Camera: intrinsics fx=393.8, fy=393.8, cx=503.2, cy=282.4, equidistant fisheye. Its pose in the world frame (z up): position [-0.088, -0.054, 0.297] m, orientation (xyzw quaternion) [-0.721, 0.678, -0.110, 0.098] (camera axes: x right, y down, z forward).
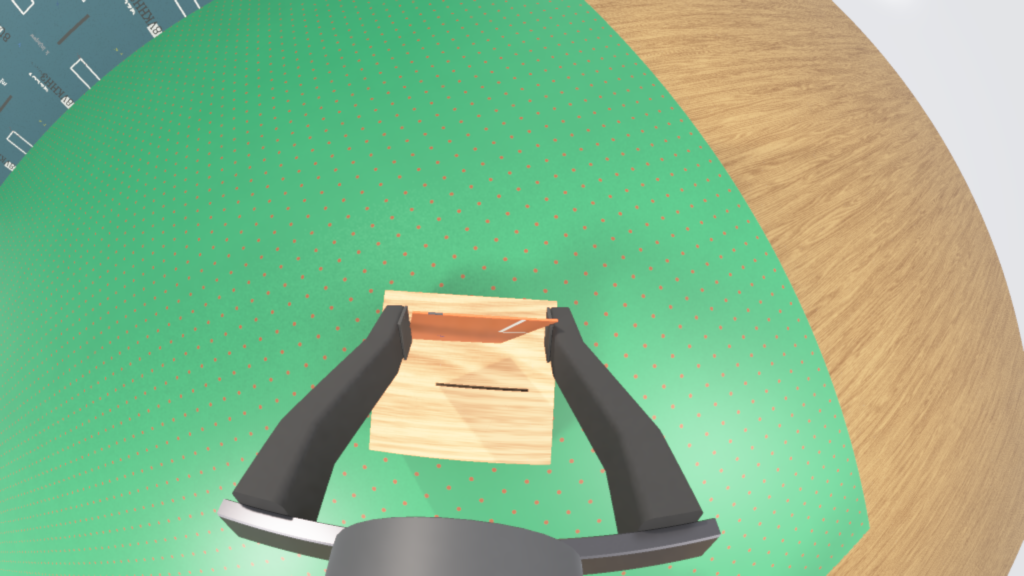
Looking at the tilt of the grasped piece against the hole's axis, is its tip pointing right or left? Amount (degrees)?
Left, 14°
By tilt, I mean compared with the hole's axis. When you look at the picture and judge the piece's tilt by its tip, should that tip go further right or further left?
The tip should go further right.
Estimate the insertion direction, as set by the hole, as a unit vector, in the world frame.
[0.00, 0.00, -1.00]
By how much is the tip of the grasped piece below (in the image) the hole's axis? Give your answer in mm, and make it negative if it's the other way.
-26.2
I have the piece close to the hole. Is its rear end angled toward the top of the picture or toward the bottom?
Bottom
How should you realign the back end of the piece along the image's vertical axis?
Tilt it up
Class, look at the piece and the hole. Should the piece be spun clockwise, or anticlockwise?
clockwise
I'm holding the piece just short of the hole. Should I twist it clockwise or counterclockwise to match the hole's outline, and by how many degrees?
Clockwise, 3 degrees.
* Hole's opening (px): [481, 387]
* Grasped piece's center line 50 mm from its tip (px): [470, 329]
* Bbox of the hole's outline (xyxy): [436, 382, 528, 392]
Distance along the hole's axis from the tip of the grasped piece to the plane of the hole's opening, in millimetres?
Unclear from nearly end-on: roughly 9 to 33 mm. A side view would help.
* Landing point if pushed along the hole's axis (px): [456, 343]
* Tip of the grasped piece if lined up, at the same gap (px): [481, 387]
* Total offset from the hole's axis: 30.3 mm
